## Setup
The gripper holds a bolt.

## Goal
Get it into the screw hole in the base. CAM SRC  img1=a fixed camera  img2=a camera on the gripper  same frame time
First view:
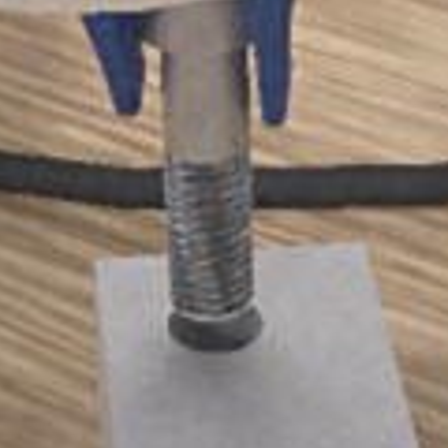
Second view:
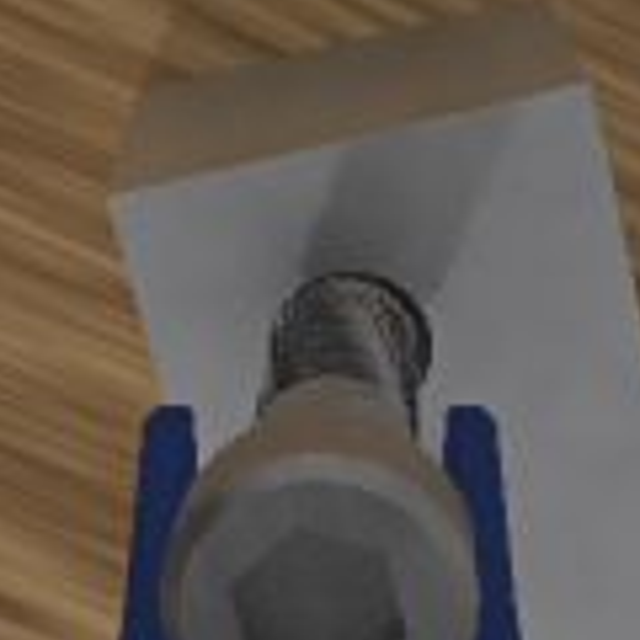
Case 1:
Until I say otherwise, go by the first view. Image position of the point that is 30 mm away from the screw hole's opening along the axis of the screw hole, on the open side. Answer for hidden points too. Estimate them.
(216, 47)
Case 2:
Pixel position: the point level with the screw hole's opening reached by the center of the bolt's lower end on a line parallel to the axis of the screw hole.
(211, 317)
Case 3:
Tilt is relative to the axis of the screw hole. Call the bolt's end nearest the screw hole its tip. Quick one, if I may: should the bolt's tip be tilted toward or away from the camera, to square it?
Away
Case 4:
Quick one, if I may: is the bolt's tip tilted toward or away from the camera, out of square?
Toward
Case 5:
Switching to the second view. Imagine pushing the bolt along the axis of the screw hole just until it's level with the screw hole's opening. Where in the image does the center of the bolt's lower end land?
(343, 333)
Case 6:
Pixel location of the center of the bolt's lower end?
(343, 347)
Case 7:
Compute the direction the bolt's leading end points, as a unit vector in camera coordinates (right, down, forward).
[0.04, -0.24, 0.97]
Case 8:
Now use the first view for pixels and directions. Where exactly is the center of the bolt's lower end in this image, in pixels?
(212, 300)
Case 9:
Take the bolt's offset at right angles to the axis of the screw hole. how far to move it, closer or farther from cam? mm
closer, 1.0 mm
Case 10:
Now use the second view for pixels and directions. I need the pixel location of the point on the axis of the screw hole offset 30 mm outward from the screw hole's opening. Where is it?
(360, 608)
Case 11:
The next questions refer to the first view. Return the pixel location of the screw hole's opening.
(215, 324)
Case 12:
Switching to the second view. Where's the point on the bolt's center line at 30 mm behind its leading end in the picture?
(322, 567)
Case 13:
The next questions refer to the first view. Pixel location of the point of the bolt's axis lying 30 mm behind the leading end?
(202, 9)
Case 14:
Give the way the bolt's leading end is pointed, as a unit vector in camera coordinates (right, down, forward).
[0.09, 0.81, 0.58]
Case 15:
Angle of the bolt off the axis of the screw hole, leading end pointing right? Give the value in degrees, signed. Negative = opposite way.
1.7
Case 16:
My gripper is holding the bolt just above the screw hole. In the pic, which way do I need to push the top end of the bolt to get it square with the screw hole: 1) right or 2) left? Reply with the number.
1
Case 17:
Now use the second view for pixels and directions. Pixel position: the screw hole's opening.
(350, 349)
